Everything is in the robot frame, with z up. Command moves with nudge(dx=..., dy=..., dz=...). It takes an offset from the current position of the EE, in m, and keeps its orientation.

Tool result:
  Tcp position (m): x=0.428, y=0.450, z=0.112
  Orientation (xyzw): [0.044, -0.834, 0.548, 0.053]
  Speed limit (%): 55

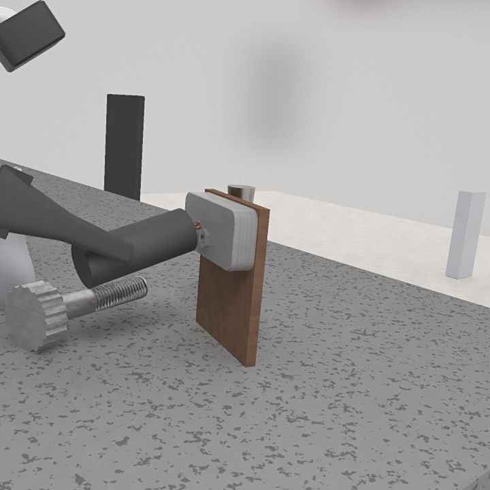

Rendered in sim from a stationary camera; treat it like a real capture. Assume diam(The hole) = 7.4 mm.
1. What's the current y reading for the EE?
0.450
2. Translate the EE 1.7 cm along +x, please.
nudge(dx=0.017, dy=0.000, dz=0.000)
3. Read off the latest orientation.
[0.044, -0.834, 0.548, 0.053]
